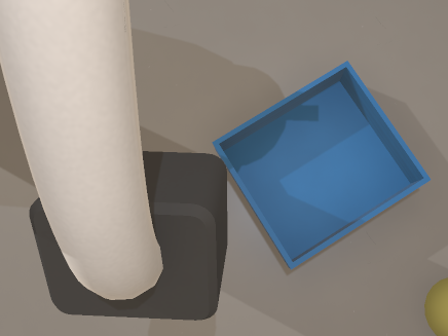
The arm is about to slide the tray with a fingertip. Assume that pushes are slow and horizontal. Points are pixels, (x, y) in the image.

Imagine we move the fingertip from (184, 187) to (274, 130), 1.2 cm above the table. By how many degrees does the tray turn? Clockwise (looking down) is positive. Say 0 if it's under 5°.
27
